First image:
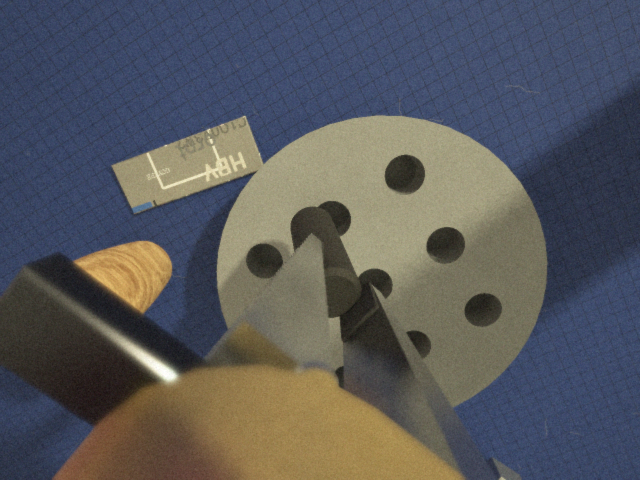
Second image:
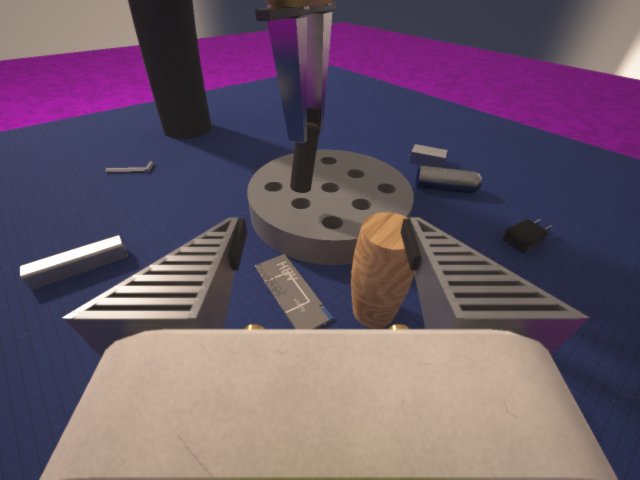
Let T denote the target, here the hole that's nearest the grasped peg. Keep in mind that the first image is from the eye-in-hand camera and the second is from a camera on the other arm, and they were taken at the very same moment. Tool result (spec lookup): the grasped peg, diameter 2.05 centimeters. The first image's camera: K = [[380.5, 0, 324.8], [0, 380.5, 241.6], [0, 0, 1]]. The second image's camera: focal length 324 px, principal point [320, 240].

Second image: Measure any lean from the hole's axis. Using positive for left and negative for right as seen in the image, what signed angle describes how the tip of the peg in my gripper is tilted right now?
8°
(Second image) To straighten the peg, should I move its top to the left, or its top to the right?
Top to the left
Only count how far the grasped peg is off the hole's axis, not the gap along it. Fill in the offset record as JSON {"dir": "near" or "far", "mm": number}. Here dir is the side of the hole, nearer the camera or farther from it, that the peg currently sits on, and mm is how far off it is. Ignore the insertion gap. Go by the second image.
{"dir": "near", "mm": 9.5}
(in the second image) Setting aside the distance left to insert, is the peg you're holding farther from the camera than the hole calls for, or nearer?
Nearer
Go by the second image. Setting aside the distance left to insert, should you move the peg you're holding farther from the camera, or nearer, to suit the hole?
Farther
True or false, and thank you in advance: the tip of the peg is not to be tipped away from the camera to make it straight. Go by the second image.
False
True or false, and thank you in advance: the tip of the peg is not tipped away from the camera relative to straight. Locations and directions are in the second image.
True
